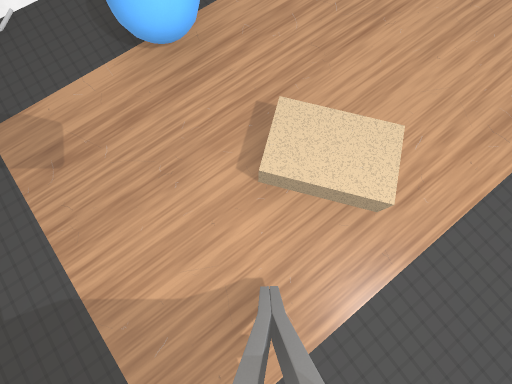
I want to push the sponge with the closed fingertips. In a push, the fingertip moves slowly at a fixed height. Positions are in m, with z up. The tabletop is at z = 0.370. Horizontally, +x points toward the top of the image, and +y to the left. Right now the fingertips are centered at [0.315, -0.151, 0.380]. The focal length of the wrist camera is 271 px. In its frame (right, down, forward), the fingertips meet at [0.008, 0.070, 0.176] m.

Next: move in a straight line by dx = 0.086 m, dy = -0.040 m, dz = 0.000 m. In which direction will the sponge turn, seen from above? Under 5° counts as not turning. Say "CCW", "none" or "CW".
none
